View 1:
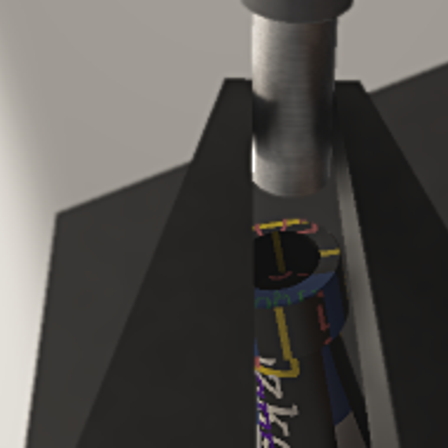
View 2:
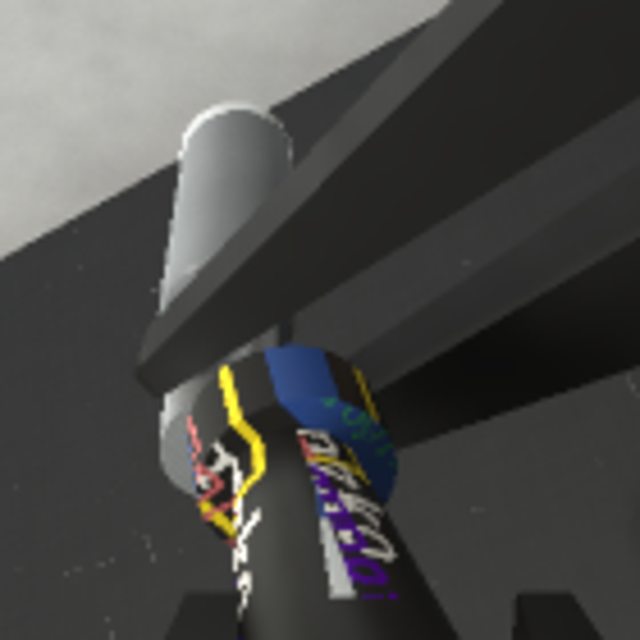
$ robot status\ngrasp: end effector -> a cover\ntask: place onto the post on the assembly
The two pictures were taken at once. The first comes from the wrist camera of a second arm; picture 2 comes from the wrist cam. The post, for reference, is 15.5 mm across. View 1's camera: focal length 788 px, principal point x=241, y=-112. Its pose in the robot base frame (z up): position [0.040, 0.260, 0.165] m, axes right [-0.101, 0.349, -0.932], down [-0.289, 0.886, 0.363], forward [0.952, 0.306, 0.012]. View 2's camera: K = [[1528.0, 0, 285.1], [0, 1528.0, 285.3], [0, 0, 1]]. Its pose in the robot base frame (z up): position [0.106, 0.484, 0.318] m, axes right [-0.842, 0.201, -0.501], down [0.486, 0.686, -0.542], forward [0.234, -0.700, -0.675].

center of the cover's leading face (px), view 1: x=277, y=259
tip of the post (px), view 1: x=289, y=170
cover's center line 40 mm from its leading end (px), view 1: x=310, y=436
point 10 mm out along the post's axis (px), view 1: x=288, y=213
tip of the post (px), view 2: x=218, y=451
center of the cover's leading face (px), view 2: x=281, y=424
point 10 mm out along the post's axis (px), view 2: x=216, y=494
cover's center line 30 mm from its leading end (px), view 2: x=331, y=596
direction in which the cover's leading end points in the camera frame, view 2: [-0.17, -0.52, 0.84]
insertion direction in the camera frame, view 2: [-0.01, -0.44, 0.90]
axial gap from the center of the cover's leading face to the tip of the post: 9.7 mm
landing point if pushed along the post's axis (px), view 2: x=281, y=384
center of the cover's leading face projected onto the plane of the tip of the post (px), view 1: x=279, y=214
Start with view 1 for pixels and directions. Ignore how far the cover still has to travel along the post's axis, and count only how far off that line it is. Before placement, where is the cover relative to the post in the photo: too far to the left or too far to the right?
It's too far to the left.
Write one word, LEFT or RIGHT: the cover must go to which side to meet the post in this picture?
RIGHT
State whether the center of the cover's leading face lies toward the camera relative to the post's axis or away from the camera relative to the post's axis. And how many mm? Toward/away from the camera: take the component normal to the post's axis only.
toward, 12.7 mm
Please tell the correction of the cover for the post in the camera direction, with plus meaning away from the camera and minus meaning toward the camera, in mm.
+12.7 mm
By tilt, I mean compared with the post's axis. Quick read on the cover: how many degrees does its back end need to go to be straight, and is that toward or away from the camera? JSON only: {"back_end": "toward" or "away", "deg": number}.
{"back_end": "away", "deg": 3}
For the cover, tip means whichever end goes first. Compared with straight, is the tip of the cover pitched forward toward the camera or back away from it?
The tip is pitched back away from the camera.
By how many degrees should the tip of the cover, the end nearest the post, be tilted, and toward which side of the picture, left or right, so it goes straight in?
11° to the right
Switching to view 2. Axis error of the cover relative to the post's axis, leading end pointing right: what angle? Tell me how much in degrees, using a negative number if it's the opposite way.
-10
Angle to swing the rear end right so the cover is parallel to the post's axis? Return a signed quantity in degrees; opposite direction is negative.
-10
